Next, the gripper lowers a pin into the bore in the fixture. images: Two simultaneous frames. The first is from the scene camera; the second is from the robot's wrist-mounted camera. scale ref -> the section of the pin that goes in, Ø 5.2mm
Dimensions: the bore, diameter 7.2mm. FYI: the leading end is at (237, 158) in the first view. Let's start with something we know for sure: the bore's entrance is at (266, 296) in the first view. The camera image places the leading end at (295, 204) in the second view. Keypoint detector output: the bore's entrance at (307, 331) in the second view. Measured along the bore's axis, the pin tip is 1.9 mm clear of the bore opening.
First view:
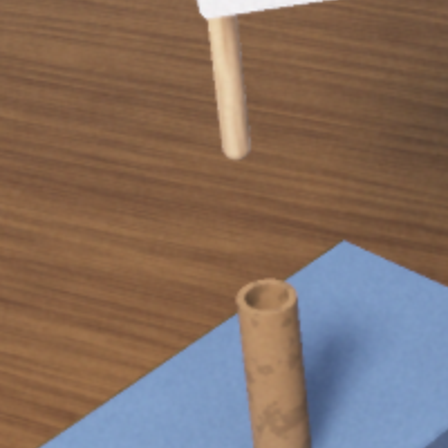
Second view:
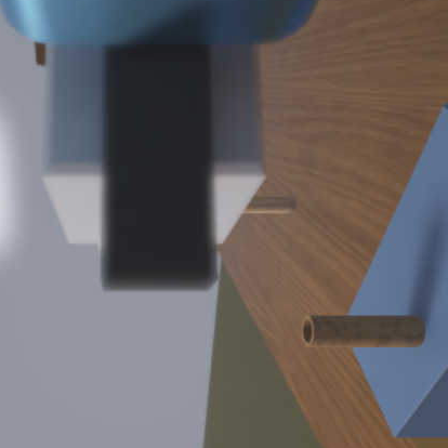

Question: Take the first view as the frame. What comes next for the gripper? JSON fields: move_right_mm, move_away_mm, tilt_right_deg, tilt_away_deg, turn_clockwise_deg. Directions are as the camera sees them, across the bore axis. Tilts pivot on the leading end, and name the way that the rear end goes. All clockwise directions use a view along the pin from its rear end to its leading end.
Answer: {"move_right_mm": 2.3, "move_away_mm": -40.6, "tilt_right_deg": 0, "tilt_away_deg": 0, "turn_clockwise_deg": 0}
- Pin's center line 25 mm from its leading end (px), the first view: (224, 35)
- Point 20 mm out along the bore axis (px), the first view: (255, 192)
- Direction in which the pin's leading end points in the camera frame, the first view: [0.10, 0.87, 0.48]
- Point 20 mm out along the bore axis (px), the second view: (243, 331)
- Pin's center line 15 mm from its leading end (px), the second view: (248, 204)
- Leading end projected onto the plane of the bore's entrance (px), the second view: (301, 204)
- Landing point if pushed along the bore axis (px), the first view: (238, 167)
